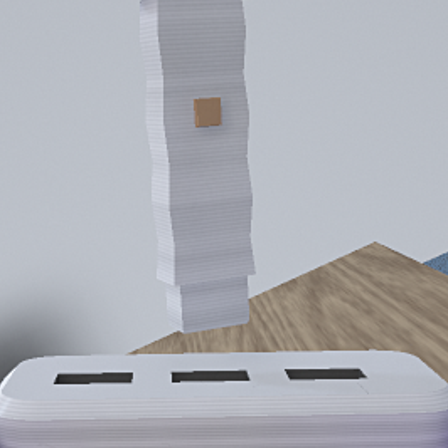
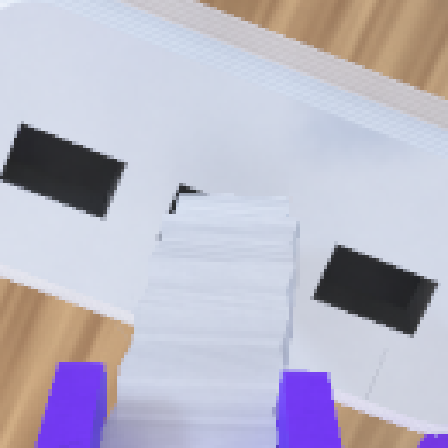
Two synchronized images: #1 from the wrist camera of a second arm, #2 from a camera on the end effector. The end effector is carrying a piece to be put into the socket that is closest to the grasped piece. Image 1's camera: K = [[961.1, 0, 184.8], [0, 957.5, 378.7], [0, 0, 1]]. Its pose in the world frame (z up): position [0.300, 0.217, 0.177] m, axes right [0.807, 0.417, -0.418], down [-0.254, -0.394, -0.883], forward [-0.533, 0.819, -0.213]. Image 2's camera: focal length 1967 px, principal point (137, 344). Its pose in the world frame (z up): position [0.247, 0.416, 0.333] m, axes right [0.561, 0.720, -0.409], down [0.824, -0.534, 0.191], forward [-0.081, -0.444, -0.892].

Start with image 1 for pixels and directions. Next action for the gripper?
Swing the piece's rear end 3° right and 3° to the far side, pivoting on its tip. Roll it 21° clockwise, as seen from its rear end. Shift the piece 4 mm to the near side. Then slide it straight in.
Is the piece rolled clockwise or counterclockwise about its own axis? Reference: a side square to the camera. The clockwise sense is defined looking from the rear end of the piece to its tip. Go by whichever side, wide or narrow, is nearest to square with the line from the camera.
counterclockwise
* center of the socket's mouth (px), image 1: (210, 376)
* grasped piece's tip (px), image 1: (208, 324)
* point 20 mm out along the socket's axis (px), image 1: (209, 243)
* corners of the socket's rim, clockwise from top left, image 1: (172, 371), (245, 370), (249, 380), (172, 381)
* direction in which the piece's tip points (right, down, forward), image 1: [0.06, 0.95, 0.30]
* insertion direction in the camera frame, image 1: [0.01, 0.97, 0.25]
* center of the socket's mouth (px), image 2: (220, 231)
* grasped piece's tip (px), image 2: (234, 222)
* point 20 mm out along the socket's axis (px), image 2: (219, 301)
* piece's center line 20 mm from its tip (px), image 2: (220, 301)
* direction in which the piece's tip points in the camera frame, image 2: [0.11, -0.41, 0.90]
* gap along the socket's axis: 7 mm
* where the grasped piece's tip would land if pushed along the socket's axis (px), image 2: (234, 199)
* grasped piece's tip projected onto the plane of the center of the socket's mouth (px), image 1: (209, 370)
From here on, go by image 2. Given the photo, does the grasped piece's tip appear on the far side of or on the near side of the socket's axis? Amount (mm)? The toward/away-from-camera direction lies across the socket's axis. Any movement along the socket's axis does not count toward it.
3 mm to the near side
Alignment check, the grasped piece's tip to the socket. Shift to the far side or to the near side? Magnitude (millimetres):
3 mm to the far side
